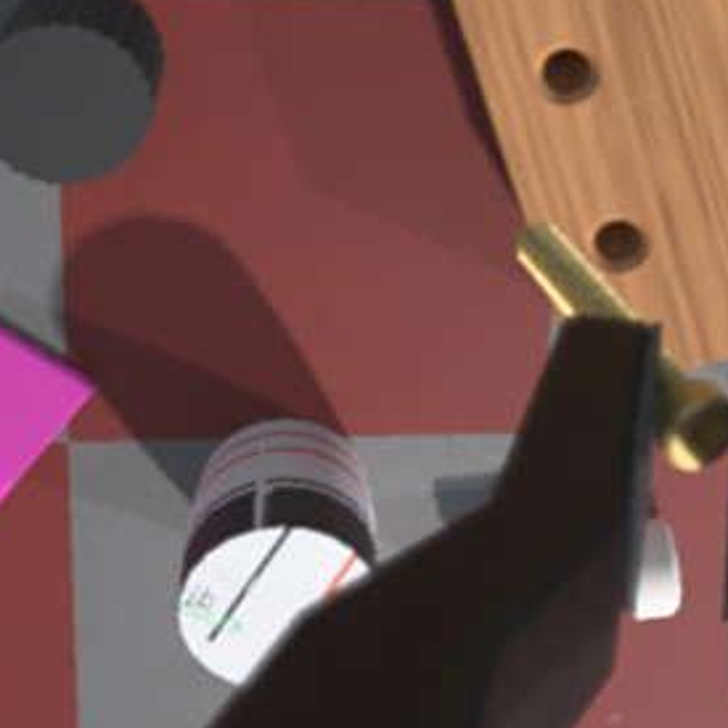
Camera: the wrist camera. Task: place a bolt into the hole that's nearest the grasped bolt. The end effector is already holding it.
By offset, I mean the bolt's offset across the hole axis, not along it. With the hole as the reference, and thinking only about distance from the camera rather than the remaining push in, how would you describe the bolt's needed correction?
Closer to the camera
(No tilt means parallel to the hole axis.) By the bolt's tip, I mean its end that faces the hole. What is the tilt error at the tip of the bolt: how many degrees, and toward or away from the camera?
2° toward the camera
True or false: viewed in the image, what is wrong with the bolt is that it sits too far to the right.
False
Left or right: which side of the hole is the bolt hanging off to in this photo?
left
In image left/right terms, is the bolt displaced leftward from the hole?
Yes
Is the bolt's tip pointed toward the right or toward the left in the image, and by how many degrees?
Toward the left, 23°
